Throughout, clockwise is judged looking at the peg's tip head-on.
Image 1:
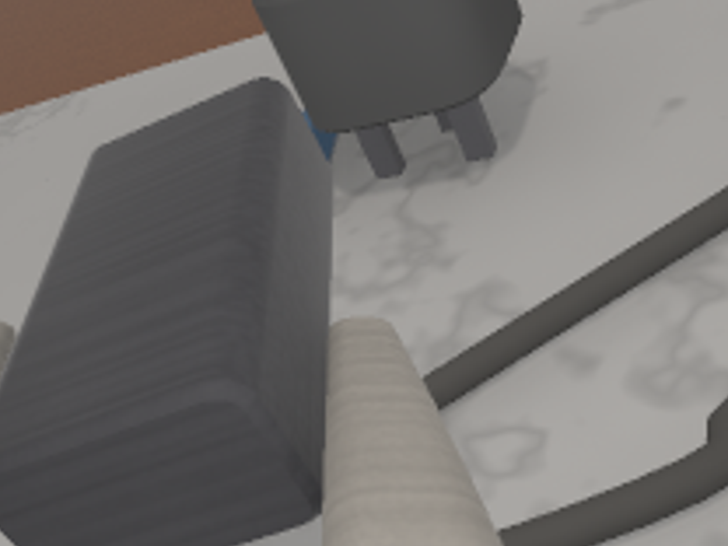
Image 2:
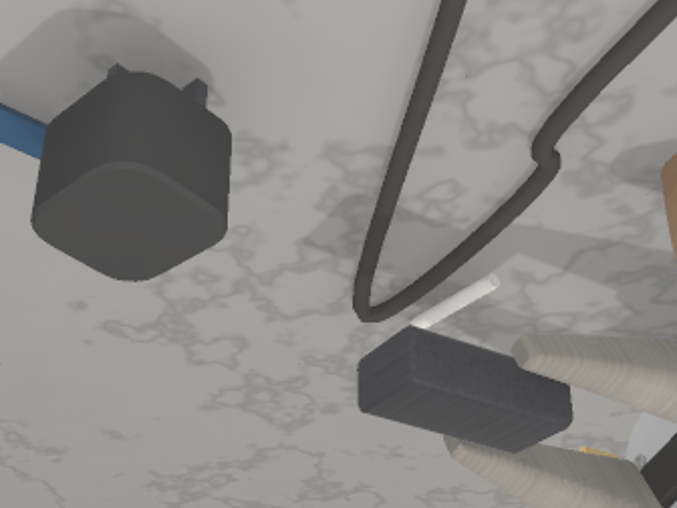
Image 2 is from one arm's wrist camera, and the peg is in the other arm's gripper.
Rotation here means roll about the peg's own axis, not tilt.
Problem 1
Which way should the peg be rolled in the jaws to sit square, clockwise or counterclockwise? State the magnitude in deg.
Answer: 24 degrees counterclockwise
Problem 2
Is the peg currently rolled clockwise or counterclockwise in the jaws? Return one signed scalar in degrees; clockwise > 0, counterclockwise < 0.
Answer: 24
